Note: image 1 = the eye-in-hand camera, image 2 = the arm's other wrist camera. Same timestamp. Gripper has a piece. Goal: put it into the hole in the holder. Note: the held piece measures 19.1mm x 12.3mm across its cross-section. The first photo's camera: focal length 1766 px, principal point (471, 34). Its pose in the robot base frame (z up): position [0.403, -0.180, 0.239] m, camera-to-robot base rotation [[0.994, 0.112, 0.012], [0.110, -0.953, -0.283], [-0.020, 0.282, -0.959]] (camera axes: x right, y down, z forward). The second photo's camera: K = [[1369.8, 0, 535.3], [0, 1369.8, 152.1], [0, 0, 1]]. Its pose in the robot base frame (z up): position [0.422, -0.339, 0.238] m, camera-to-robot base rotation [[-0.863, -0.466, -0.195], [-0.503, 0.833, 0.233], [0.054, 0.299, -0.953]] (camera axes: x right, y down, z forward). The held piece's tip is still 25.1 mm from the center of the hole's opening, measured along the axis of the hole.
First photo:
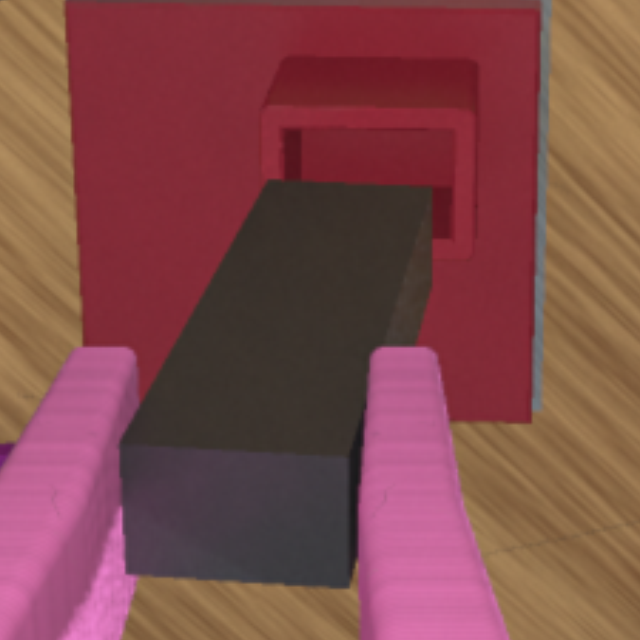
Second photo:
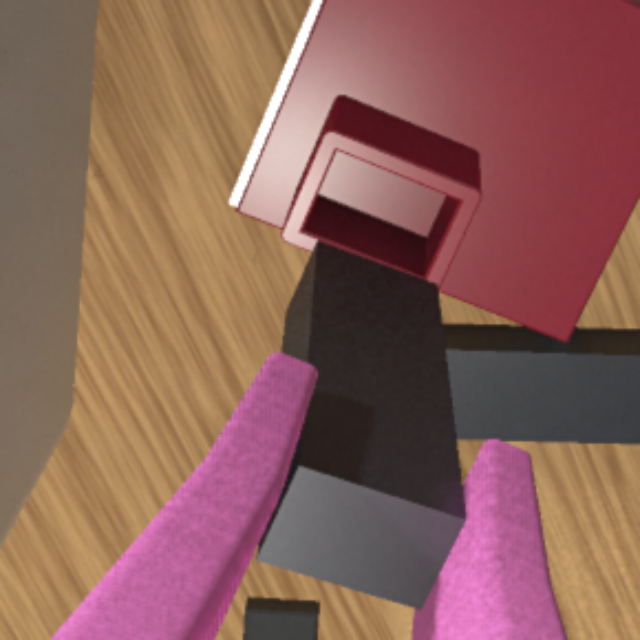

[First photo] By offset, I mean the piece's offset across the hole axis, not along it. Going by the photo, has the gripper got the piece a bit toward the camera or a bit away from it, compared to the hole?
A bit toward the camera, 4 mm.

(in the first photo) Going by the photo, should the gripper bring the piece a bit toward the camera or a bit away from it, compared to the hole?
A bit away from the camera, 4 mm.

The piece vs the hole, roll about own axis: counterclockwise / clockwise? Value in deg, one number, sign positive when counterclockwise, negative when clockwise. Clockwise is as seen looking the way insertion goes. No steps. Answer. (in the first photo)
0.0

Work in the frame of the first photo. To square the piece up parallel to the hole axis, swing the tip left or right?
left

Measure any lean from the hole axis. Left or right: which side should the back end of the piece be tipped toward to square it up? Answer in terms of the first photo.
Right
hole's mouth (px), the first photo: (367, 185)
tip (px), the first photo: (350, 232)
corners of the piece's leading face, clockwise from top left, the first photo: (267, 179), (432, 186), (432, 285), (269, 277)
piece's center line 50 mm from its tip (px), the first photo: (261, 451)
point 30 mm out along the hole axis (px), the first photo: (347, 282)
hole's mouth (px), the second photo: (381, 216)
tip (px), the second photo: (362, 297)
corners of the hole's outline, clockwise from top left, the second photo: (336, 151), (459, 201), (424, 279), (302, 230)
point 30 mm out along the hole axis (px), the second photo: (370, 287)
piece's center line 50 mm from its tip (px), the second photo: (362, 484)
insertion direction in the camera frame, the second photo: [-0.05, -0.30, 0.95]
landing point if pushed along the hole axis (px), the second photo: (372, 237)
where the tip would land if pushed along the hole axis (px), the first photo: (367, 157)
